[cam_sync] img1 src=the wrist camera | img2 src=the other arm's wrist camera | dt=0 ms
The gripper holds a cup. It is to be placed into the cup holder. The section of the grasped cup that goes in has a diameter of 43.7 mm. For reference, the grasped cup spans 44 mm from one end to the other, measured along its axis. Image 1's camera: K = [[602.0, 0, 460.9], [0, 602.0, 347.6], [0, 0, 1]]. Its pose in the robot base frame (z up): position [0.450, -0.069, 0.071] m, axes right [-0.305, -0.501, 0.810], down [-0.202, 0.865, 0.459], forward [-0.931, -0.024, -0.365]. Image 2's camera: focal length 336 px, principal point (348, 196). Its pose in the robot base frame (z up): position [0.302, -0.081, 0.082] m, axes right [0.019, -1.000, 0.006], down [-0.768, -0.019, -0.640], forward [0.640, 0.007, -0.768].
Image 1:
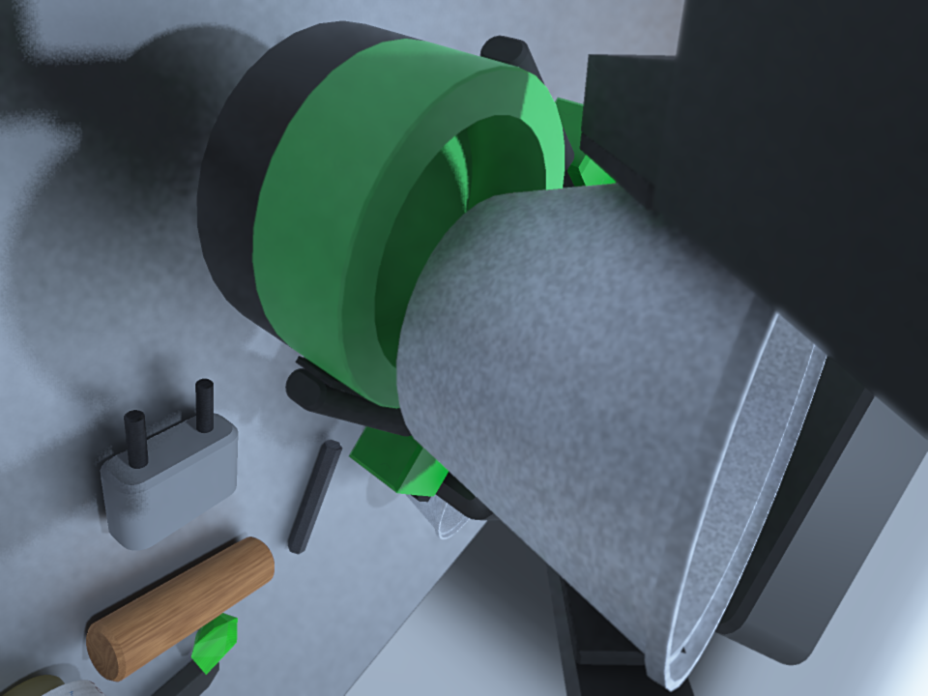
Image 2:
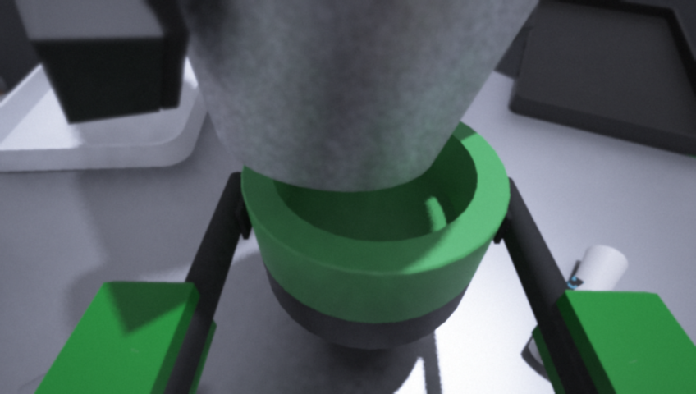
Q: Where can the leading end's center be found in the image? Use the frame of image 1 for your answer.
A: (490, 329)

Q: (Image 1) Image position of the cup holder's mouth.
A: (470, 255)

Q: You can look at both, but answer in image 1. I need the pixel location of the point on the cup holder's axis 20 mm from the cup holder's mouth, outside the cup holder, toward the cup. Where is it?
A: (572, 303)

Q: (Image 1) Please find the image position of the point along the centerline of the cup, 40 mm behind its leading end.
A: (744, 417)

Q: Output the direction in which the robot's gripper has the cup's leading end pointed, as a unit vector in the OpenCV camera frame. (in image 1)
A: [-0.78, -0.29, 0.56]

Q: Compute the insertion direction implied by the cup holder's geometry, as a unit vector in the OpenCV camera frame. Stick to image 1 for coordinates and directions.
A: [-0.78, -0.44, 0.44]

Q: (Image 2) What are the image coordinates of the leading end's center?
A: (330, 127)

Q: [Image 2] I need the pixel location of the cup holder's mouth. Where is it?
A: (373, 160)

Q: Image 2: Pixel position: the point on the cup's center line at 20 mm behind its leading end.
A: (342, 20)

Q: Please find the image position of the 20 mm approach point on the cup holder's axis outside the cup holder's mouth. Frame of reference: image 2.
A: (380, 76)

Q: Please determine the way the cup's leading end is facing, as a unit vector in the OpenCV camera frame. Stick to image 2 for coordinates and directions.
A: [-0.13, 0.79, 0.60]

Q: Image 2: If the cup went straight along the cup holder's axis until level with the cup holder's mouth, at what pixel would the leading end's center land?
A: (331, 163)

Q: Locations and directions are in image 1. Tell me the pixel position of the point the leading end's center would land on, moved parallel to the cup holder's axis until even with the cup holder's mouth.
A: (445, 305)

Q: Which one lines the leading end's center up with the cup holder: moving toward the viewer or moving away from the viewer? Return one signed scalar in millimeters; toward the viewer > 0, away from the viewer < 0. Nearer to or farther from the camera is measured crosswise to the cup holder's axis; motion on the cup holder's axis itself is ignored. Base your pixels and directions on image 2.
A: -1.3

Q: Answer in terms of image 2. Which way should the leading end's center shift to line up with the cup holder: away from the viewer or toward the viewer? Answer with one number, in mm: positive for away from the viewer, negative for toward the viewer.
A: 1.3

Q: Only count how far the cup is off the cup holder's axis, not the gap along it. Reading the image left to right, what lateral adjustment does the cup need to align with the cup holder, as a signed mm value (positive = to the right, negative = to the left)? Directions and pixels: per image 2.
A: +9.5 mm

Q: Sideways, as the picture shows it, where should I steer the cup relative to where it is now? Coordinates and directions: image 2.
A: Further right

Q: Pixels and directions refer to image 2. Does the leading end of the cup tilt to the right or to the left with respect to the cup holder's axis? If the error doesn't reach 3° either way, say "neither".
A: Left

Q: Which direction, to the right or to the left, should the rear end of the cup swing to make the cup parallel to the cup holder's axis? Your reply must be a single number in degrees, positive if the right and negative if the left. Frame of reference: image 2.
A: -7

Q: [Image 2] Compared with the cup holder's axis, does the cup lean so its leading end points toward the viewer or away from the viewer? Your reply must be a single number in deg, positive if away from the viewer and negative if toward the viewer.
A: -8

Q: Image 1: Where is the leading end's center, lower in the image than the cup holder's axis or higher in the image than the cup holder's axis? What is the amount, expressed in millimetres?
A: Lower, 9.6 mm

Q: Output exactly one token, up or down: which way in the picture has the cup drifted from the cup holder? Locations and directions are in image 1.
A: down
